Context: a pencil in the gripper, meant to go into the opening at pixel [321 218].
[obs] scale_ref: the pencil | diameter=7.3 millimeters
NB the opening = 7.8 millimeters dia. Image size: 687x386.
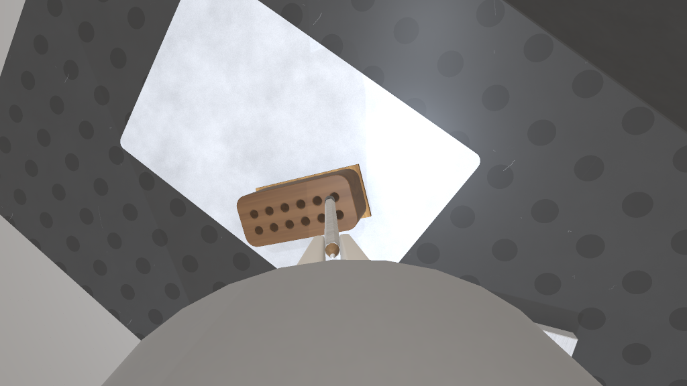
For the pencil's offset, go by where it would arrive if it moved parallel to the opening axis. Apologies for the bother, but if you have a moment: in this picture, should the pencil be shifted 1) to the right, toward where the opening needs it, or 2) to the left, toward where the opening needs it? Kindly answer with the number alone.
2

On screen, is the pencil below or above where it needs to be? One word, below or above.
above

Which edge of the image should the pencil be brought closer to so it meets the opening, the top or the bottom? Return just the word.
bottom

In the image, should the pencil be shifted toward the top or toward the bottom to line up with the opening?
Toward the bottom

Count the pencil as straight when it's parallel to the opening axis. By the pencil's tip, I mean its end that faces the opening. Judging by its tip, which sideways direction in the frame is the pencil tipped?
Left

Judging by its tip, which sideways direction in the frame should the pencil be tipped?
Right
